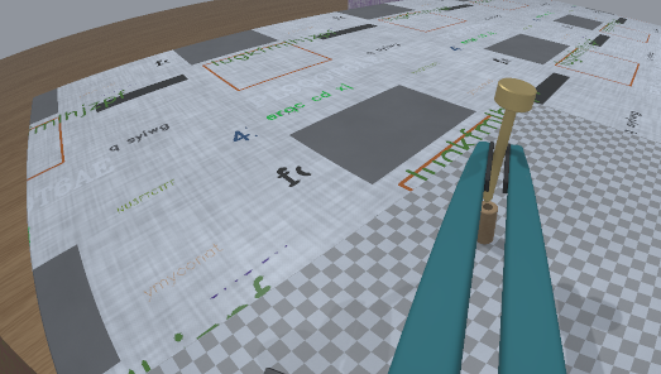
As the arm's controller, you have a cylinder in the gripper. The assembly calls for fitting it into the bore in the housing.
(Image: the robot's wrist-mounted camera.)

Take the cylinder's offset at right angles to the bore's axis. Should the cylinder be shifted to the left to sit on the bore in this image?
No
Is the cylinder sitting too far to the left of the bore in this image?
Yes
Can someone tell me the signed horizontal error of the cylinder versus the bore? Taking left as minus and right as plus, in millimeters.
-1 mm
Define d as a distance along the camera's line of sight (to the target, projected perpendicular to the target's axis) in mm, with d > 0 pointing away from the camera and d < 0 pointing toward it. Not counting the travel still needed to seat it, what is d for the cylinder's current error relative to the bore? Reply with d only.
-11
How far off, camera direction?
11 mm too close to the camera.
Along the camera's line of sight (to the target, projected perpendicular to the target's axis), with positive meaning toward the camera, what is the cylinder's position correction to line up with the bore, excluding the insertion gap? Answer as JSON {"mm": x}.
{"mm": -11}
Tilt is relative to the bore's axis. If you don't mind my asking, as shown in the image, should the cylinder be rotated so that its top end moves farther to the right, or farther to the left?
Its top end should move 6.0° farther to the left.
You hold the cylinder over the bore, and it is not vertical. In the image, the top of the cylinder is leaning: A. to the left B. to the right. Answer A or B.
B
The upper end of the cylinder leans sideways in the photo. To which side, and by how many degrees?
Right, 6.0°
